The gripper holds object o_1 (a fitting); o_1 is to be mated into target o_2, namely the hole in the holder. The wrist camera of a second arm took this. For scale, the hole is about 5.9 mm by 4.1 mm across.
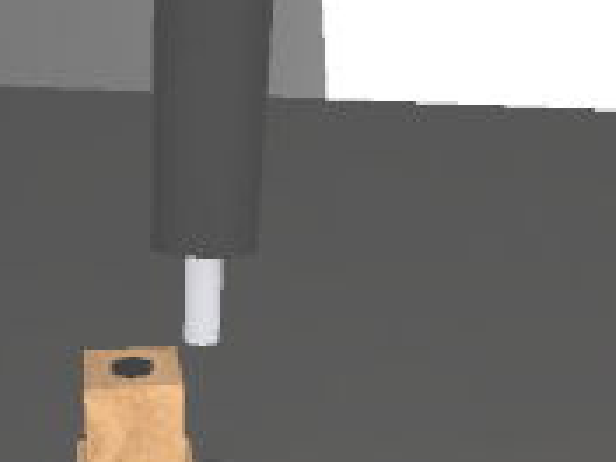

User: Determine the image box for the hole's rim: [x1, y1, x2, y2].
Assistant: [112, 358, 151, 376]
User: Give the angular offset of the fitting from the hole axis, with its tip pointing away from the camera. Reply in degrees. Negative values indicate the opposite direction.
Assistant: -1
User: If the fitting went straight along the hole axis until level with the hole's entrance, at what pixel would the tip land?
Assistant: [201, 365]
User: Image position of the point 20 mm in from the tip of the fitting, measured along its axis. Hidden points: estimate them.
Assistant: [208, 134]
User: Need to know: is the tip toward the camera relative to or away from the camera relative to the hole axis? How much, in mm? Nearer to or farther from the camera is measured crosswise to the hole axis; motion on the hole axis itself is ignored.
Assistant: 0.1 mm toward
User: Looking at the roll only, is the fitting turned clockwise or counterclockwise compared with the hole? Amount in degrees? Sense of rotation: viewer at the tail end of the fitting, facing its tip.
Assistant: Hard to tell from this view: probably between 24 degrees clockwise and 8 degrees counterclockwise. I'd look again from closer, or from another side.
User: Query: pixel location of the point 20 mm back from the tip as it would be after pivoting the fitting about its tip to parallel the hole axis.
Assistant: [201, 135]
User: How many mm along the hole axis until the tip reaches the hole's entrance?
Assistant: 3.0 mm
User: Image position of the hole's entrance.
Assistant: [131, 367]
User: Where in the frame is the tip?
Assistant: [201, 338]
